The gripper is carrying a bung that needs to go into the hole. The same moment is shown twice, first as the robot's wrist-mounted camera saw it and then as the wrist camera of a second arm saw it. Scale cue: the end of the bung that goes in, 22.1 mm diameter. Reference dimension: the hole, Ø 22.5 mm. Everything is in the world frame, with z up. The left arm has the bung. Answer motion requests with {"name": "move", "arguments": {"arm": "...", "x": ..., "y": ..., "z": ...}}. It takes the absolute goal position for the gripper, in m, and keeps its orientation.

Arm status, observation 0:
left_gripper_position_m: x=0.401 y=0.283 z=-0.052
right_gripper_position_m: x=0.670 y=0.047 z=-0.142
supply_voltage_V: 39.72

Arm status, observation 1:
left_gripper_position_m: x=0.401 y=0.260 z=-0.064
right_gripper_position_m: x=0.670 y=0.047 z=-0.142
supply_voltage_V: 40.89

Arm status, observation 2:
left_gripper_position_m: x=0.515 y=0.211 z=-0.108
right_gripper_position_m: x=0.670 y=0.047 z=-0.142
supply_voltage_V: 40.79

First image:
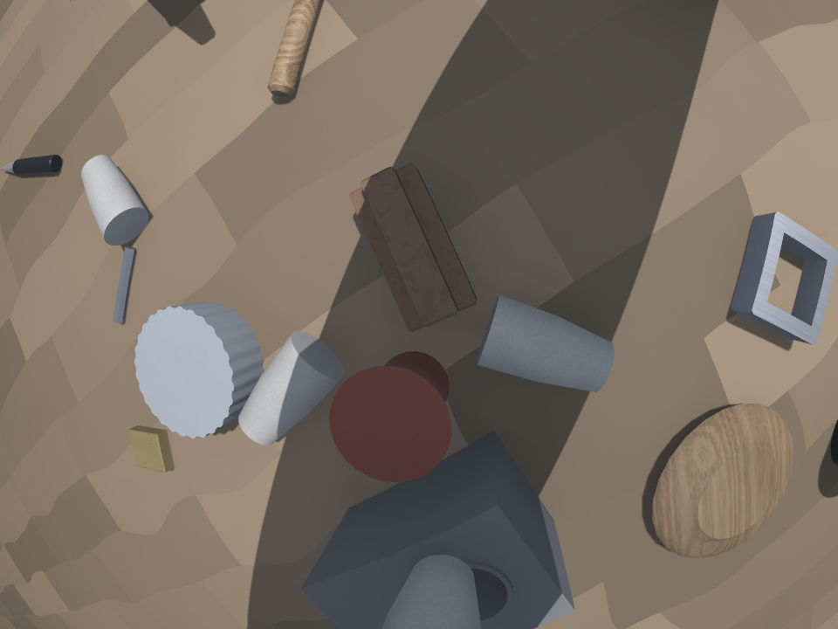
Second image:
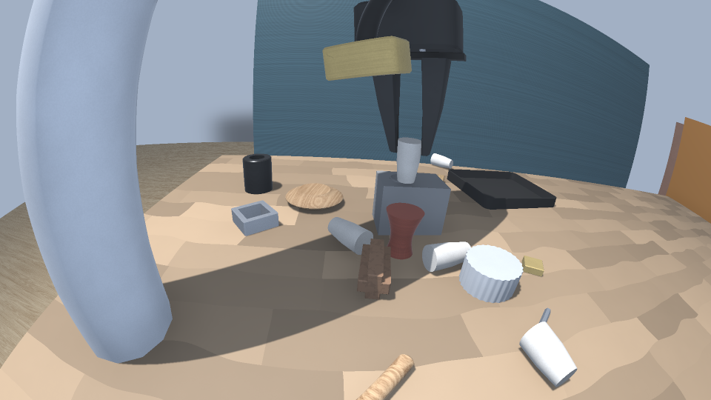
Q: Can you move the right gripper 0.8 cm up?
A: {"name": "move", "arguments": {"arm": "right", "x": 0.670, "y": 0.047, "z": -0.134}}
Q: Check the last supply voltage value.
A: 40.79 V
